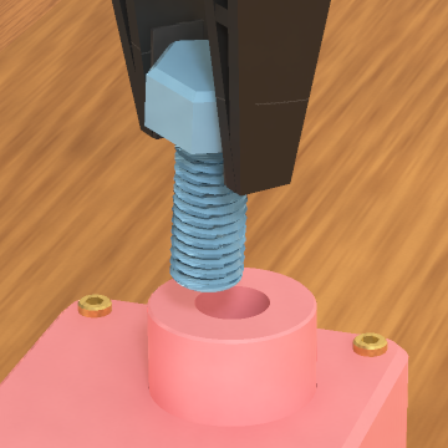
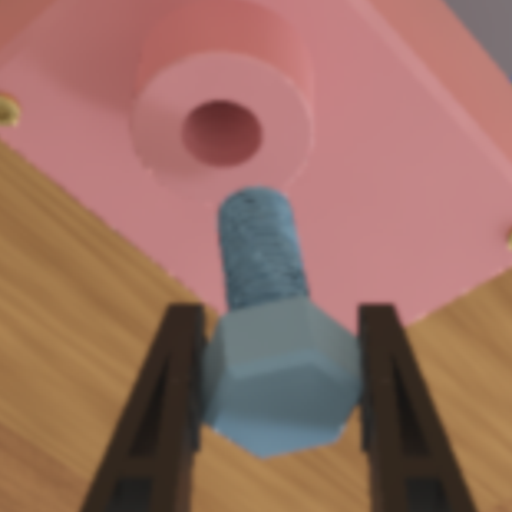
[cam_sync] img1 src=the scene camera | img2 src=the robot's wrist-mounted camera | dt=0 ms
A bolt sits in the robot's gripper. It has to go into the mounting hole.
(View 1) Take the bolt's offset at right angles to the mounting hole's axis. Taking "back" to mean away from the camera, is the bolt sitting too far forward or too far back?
too far forward
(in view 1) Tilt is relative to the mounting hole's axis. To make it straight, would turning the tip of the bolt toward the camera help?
Yes
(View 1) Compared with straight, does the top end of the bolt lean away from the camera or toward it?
toward
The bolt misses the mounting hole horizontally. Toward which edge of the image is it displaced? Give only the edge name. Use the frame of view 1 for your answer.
left
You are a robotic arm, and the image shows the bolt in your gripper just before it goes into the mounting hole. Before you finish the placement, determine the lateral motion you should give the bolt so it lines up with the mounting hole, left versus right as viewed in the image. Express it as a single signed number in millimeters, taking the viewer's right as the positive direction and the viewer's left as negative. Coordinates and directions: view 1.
+3.4 mm
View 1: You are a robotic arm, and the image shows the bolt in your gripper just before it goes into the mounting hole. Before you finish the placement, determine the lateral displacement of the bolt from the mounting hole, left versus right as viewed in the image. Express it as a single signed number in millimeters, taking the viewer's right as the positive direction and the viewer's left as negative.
-3.4 mm
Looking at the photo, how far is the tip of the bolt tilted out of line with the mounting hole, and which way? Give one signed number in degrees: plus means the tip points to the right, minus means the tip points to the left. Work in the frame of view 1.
-3°
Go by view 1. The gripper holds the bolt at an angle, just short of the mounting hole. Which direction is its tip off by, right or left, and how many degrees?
Left, 3 degrees
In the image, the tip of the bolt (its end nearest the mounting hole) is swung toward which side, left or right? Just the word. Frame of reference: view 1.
left
